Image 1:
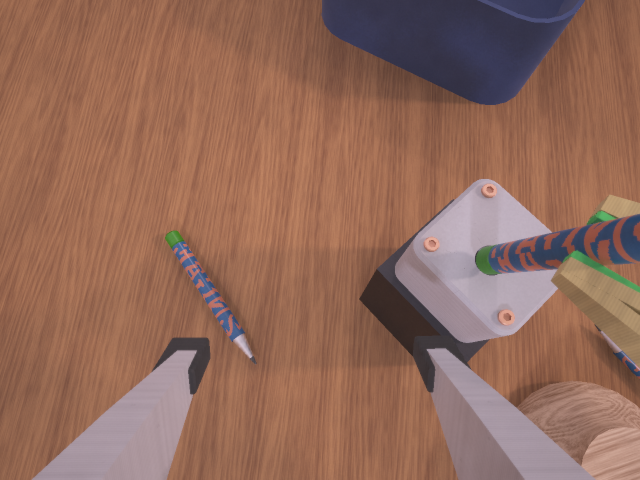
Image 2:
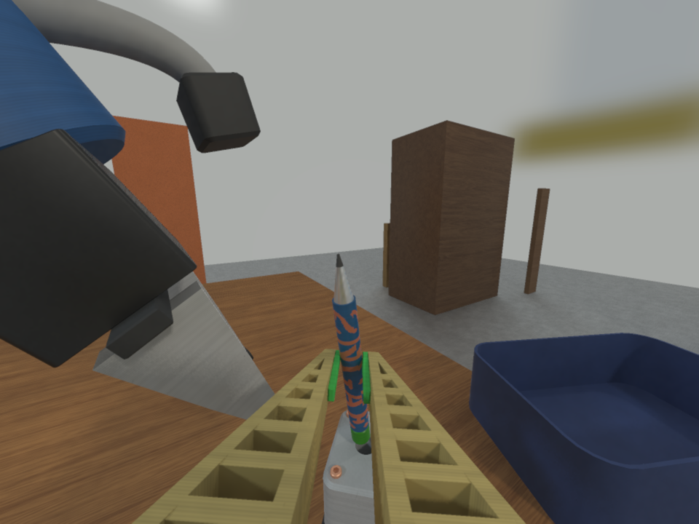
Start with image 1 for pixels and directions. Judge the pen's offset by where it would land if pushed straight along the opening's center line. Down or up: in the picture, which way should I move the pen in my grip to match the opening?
up
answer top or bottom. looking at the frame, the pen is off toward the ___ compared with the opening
bottom
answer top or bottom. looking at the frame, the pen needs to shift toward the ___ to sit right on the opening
top
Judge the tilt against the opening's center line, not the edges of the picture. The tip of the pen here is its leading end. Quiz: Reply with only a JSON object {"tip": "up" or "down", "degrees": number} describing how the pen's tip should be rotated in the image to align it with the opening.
{"tip": "down", "degrees": 10}
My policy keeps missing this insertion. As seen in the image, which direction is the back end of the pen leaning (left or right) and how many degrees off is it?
Right, 5 degrees
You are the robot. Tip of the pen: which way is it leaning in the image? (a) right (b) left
b
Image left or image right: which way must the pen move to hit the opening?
Image right
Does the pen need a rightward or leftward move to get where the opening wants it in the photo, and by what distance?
Rightward, 2 mm
